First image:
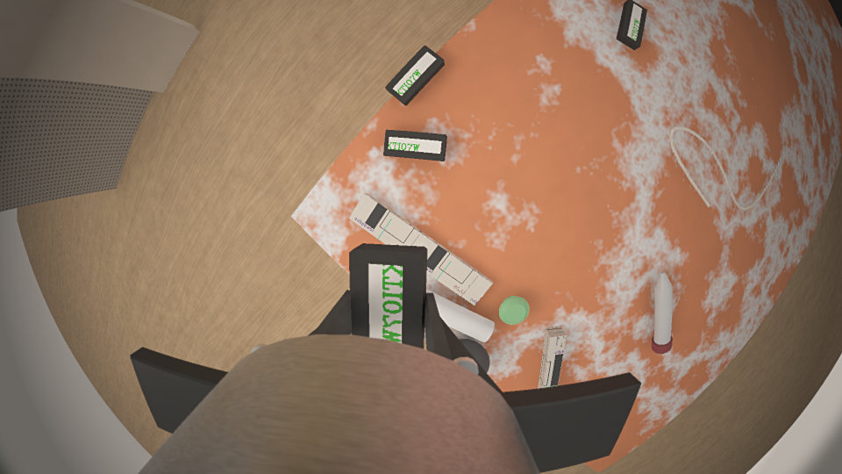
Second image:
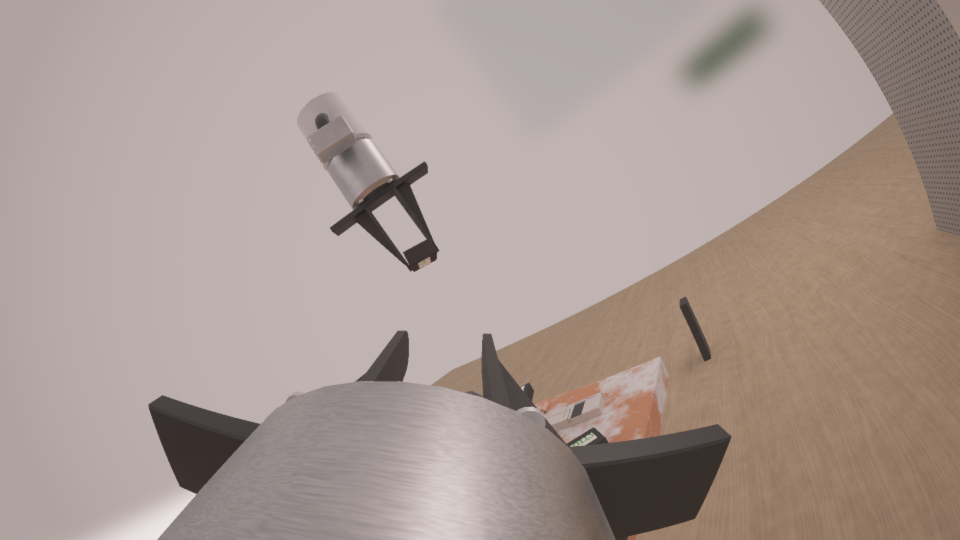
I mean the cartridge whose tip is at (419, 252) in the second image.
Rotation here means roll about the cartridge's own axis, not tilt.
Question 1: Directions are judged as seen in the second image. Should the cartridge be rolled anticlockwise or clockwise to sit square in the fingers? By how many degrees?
Anticlockwise, 7.6°
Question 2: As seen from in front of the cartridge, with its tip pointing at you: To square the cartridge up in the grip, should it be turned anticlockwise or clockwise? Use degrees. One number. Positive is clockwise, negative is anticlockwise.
-7.6
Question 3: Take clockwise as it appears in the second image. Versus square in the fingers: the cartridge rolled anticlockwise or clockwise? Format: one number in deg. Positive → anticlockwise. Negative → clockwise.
-7.6
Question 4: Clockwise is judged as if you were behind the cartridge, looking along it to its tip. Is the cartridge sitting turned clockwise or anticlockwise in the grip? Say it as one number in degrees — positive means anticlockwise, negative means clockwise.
+7.6
